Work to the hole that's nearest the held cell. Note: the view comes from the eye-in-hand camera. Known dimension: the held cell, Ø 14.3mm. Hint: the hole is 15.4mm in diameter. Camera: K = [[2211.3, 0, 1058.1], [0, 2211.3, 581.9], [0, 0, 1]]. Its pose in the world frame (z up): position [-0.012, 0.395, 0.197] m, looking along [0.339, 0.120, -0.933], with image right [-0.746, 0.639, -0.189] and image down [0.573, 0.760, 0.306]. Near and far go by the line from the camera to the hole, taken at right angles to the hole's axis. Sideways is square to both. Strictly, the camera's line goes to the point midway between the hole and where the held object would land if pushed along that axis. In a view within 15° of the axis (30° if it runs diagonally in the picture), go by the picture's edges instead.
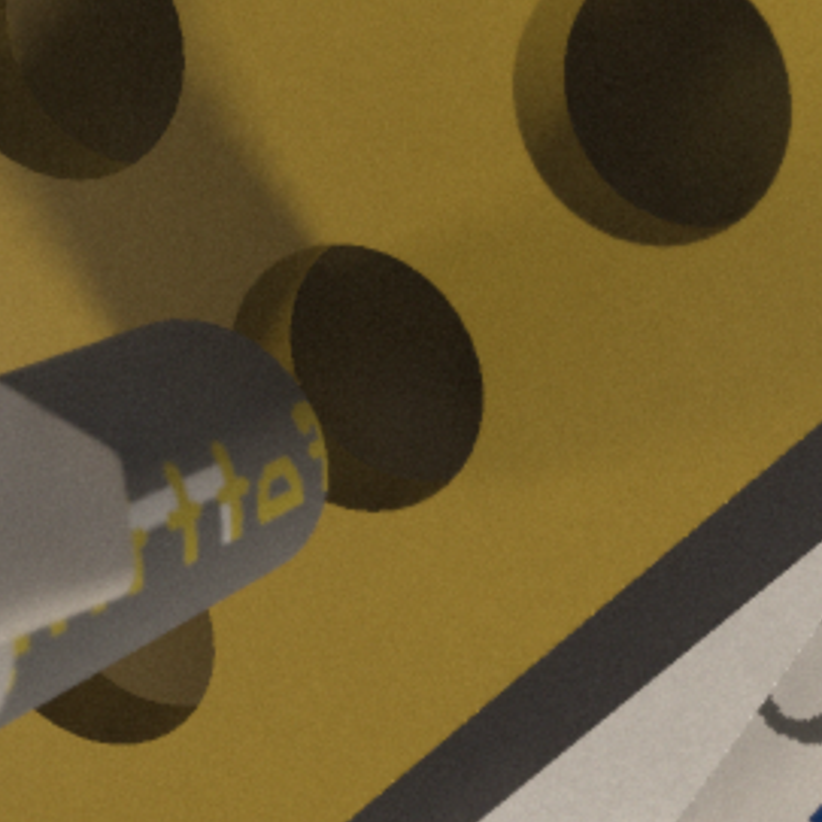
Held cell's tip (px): (206, 450)
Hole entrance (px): (355, 380)
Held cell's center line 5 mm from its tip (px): (152, 475)
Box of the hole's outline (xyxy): [229, 243, 482, 512]
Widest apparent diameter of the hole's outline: 281 px
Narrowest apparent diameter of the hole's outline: 239 px
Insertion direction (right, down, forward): [0.19, -0.31, 0.93]
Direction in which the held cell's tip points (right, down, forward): [0.19, -0.31, 0.93]
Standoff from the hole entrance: 9 mm
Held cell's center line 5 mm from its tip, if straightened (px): (152, 475)
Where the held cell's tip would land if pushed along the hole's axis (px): (292, 411)

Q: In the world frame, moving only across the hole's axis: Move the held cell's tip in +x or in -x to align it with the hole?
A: -x

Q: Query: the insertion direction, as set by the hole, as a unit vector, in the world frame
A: [0.00, 0.00, -1.00]

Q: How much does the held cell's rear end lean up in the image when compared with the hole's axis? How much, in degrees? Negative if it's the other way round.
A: 0

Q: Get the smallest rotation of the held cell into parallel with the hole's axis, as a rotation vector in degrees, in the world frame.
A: [0, 0, 0]

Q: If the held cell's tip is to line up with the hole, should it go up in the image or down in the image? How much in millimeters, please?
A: 0 mm

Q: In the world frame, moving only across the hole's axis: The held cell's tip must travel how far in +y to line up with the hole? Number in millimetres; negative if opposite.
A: 1

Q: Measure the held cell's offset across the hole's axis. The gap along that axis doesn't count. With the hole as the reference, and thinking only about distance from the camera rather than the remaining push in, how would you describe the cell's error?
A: Further from the camera than the target
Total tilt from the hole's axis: 0 degrees
